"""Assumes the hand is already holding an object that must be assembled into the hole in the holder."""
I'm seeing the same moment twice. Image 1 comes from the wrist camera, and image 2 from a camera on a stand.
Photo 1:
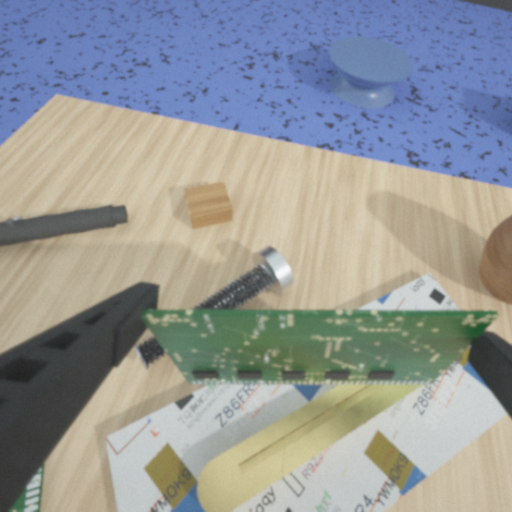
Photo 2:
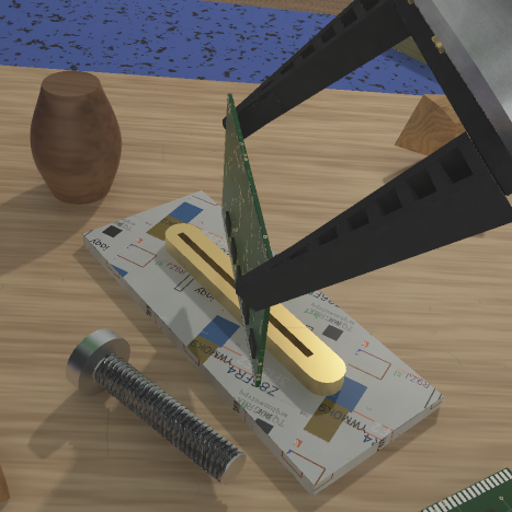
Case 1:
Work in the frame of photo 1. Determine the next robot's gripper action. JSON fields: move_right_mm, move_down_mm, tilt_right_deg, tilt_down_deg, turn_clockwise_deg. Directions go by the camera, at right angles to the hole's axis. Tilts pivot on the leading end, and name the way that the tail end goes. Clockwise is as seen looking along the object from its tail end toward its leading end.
{"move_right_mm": 15.7, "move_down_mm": 3.6, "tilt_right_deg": 6, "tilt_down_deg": 1, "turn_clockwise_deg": -28}
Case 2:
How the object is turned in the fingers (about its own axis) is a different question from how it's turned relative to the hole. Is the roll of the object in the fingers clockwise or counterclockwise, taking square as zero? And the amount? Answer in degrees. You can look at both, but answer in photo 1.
Counterclockwise, 6°
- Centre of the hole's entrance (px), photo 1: x=347, y=403
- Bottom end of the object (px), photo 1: x=310, y=382
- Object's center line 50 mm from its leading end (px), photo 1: x=317, y=325
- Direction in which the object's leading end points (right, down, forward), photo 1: [0.00, 0.67, 0.74]
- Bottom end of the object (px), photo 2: x=238, y=291
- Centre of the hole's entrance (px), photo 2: x=239, y=289
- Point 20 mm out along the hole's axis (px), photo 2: x=242, y=250
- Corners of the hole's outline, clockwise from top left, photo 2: x=177, y=235, x=183, y=232, x=312, y=353, x=306, y=356
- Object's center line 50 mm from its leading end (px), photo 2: x=247, y=187
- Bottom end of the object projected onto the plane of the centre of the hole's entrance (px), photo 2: x=236, y=318
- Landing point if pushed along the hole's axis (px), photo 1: x=305, y=391
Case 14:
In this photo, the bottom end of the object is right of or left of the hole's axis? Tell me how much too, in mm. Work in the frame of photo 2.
Left, 0.4 mm
